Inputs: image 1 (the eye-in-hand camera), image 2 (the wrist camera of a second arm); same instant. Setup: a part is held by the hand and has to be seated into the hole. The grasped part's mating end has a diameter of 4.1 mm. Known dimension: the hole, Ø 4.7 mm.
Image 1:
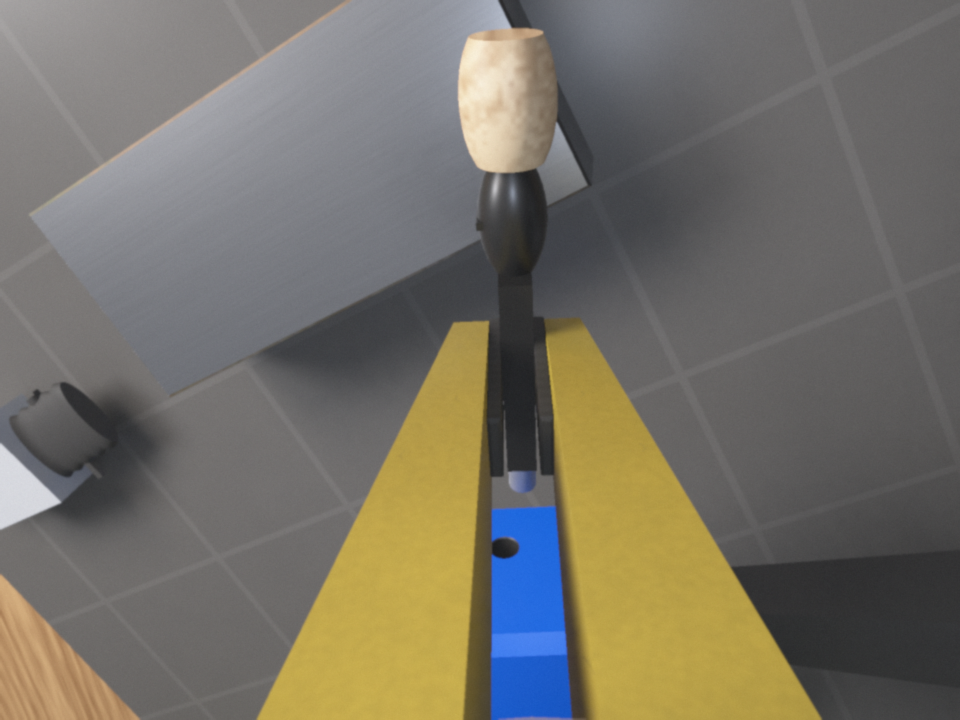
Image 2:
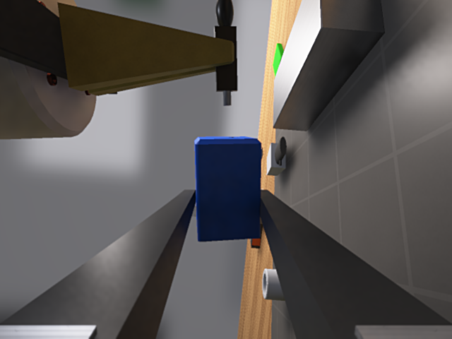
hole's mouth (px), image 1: (504, 547)
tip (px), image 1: (522, 484)
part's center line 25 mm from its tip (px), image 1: (517, 344)
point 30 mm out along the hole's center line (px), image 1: (494, 399)
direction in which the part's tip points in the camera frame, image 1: [0.06, 0.85, 0.53]
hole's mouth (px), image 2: (231, 137)
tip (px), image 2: (227, 105)
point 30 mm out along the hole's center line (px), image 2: (231, 78)
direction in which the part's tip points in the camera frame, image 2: [0.03, 0.98, 0.18]
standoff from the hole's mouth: 16 mm
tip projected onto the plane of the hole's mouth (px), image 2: (227, 137)
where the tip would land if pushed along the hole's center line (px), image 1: (526, 559)
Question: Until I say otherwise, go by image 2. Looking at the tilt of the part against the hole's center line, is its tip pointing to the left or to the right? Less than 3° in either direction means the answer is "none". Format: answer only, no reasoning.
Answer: none
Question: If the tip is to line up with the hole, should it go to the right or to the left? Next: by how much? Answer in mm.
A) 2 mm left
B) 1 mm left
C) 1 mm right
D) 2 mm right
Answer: D
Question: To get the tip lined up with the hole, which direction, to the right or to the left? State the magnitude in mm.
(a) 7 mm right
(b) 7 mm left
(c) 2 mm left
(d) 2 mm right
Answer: d
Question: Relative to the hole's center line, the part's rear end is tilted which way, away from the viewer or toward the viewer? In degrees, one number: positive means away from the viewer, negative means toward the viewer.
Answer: -1
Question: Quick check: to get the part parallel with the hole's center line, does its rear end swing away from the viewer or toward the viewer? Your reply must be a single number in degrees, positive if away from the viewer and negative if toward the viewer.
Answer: 1
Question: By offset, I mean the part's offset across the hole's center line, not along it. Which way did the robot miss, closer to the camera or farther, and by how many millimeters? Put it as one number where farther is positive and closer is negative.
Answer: -4 mm
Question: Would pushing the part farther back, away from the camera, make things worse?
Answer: No
